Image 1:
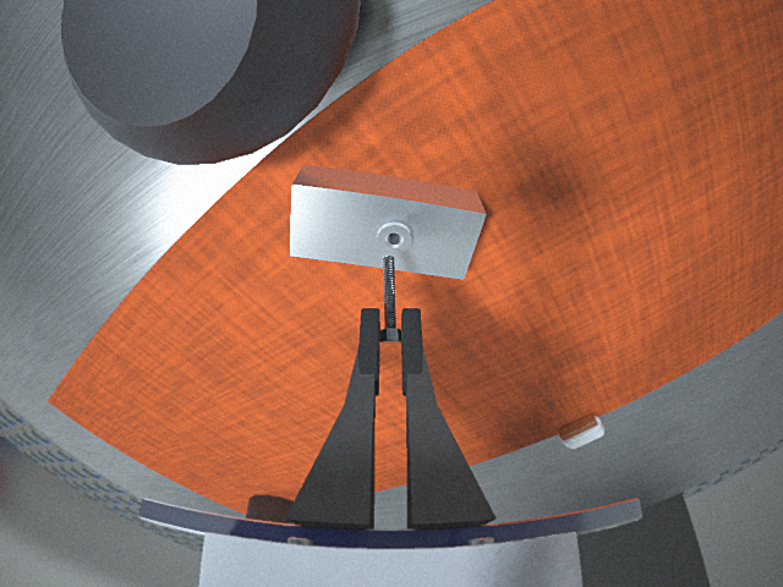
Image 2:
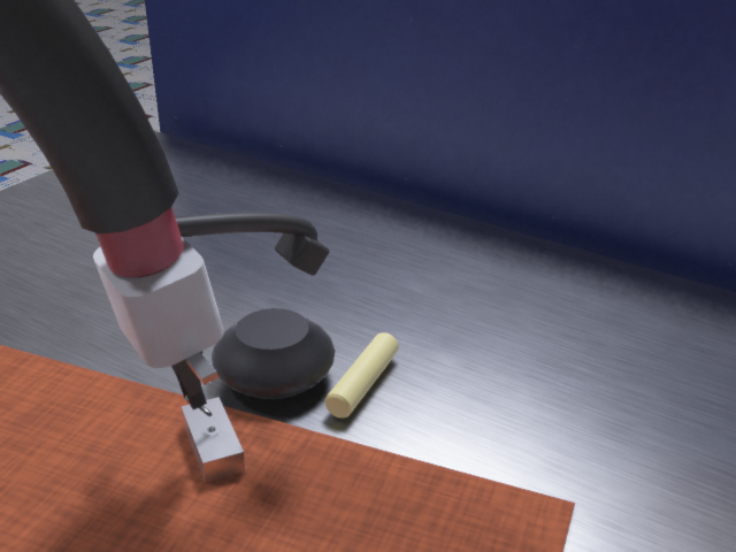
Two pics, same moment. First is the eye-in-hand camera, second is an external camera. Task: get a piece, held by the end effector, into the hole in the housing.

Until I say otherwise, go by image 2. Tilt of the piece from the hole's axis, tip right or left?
Right
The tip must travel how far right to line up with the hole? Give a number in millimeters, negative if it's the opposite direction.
0
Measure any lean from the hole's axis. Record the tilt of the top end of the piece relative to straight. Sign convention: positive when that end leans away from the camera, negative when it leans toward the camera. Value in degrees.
-14.0°
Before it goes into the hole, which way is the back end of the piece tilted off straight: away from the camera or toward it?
The back end is tilted 14.0° toward the camera.
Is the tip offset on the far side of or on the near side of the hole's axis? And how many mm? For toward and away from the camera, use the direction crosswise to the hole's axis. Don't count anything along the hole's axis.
Far side, 2 mm
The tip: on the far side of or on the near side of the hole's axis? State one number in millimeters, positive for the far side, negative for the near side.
2
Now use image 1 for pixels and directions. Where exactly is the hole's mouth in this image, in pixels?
[394, 240]
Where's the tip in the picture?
[388, 257]
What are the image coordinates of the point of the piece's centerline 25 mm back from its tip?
[390, 330]
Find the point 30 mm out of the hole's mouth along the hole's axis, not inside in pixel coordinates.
[394, 292]
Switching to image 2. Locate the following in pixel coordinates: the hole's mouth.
[211, 429]
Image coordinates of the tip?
[210, 414]
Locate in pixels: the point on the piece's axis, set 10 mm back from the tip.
[203, 408]
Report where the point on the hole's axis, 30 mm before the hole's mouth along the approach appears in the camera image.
[208, 398]
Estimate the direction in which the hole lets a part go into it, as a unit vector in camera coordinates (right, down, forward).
[-0.01, 0.86, 0.51]
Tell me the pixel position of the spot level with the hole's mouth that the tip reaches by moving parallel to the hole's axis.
[211, 427]
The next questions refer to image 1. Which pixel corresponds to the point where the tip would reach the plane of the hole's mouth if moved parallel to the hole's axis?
[388, 238]
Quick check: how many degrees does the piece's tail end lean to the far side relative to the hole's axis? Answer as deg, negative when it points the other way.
32.5
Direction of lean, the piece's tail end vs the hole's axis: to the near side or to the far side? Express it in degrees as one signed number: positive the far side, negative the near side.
32.5
